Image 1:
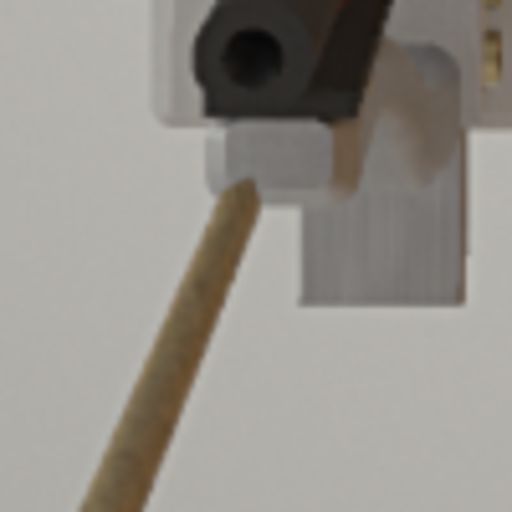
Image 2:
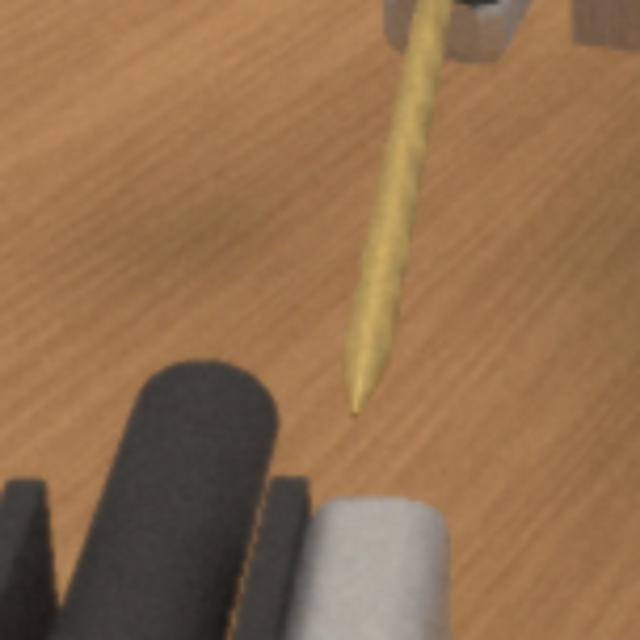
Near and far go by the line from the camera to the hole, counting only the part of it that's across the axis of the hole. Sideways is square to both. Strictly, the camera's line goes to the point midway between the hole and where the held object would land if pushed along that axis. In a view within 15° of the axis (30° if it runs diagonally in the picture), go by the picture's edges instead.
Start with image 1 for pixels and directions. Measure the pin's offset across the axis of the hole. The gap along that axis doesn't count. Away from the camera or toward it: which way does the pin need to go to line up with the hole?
toward

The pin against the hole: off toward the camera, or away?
away

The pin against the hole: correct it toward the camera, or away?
toward the camera
